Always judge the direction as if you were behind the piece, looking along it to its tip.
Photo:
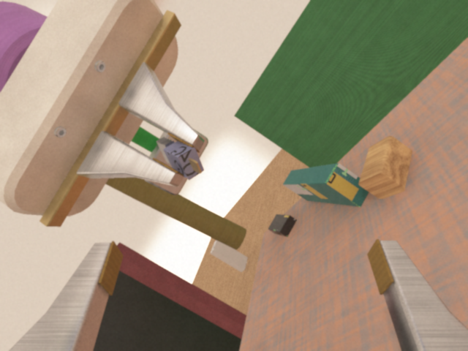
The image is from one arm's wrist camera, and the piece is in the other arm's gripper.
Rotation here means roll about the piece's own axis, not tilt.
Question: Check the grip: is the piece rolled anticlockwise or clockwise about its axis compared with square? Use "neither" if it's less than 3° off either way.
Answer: Anticlockwise

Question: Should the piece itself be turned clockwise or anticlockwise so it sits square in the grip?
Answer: Clockwise
